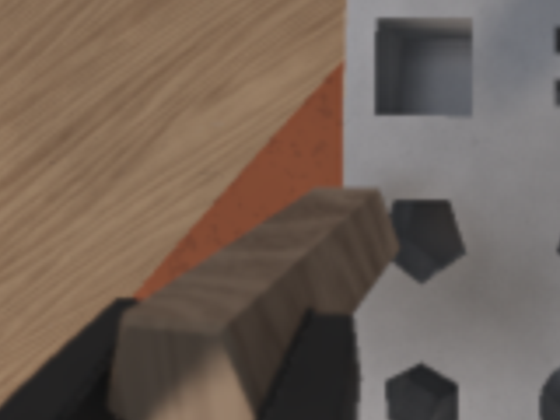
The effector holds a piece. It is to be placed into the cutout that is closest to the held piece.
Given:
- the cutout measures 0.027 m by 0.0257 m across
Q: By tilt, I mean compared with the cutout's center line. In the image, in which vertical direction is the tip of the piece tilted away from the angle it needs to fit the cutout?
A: Up
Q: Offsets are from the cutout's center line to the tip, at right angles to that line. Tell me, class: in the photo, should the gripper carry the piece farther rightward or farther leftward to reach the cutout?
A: It should carry it farther rightward.
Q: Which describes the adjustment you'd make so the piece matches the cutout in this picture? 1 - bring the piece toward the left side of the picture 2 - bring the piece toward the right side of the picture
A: 2
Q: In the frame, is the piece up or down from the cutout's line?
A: It's up from the line in the frame.
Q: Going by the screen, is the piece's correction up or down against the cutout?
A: The correction is down on the screen.
